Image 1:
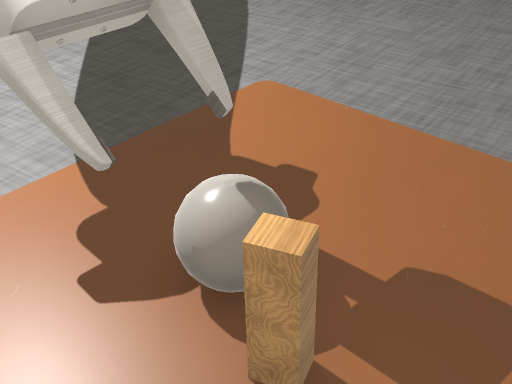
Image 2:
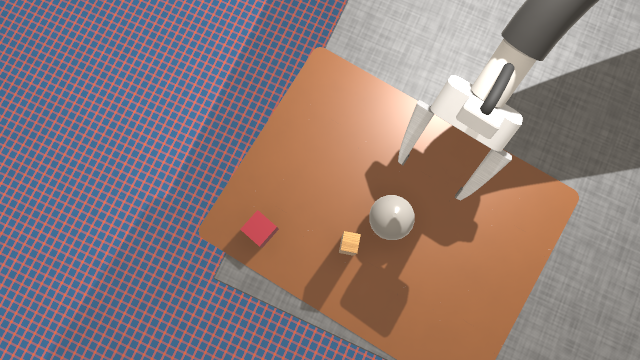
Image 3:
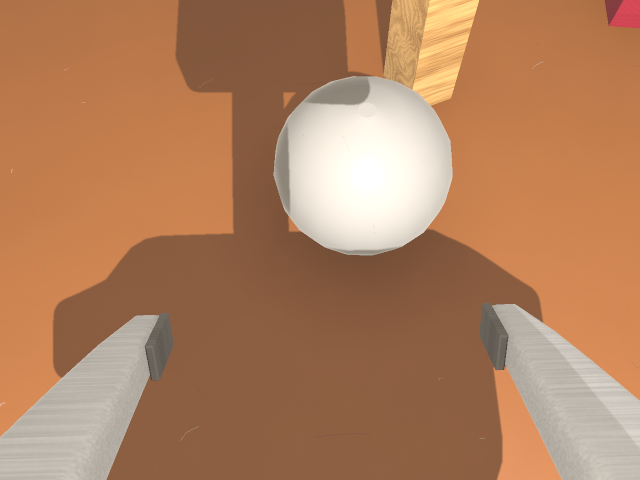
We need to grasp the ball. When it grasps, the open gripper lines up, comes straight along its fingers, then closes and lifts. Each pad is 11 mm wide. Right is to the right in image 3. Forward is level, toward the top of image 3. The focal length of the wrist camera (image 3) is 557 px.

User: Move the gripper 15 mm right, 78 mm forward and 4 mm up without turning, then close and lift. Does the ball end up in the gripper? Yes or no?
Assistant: No

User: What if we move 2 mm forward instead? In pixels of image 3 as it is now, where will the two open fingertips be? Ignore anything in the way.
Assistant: (172, 321) and (479, 312)

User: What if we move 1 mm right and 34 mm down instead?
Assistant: (199, 358) and (458, 350)

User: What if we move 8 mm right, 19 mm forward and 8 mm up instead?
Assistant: (200, 255) and (507, 245)

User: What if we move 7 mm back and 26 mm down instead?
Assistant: (190, 374) and (463, 366)
